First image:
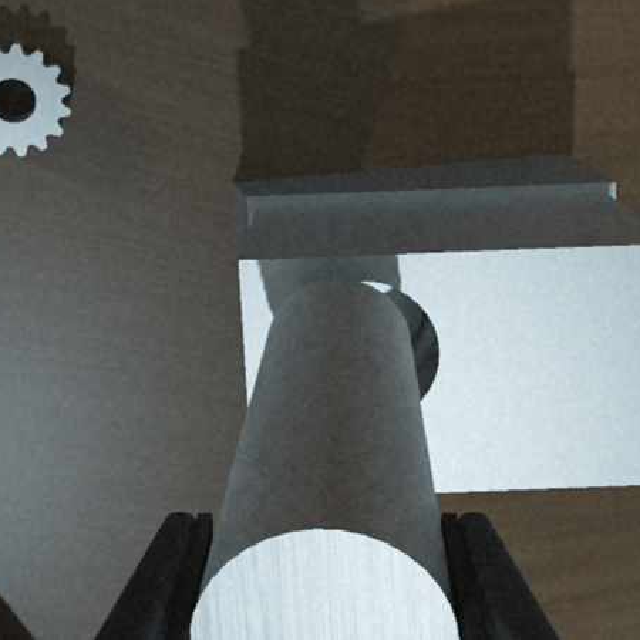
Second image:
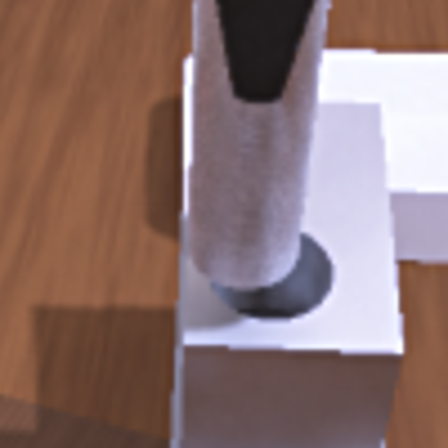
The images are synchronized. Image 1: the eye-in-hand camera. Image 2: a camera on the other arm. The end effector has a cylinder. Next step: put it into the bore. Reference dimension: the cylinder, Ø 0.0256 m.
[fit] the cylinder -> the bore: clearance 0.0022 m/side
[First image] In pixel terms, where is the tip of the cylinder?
[338, 347]
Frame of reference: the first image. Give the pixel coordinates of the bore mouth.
[362, 355]
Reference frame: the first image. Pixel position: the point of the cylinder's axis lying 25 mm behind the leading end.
[335, 405]
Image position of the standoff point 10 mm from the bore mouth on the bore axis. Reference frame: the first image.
[364, 375]
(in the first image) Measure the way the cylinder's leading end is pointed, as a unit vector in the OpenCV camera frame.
[0.03, -0.26, 0.97]
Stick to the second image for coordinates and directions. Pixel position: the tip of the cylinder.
[243, 244]
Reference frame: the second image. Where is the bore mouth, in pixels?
[270, 270]
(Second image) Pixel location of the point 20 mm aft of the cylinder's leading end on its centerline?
[247, 185]
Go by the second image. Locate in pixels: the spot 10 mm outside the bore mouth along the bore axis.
[273, 243]
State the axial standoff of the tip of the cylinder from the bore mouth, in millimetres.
14.2 mm
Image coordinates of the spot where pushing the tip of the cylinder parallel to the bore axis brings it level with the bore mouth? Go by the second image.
[240, 284]
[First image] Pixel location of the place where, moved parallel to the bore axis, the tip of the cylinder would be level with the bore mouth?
[337, 321]
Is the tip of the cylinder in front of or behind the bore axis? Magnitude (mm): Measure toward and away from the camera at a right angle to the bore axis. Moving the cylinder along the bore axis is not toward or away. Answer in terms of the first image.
in front, 7.4 mm
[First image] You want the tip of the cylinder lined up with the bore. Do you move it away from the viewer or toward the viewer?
away
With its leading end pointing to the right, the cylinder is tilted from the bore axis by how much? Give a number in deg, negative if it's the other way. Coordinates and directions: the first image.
2
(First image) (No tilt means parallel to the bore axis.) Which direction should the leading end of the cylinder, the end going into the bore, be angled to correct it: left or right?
left
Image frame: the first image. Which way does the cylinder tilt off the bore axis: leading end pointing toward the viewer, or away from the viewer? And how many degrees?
0°
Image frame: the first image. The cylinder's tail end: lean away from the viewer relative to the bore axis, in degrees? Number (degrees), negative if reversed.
0
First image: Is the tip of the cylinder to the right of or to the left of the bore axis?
left
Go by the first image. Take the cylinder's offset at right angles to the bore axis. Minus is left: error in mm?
-4.3 mm
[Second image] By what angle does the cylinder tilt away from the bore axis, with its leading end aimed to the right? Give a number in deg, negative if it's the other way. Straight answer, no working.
0
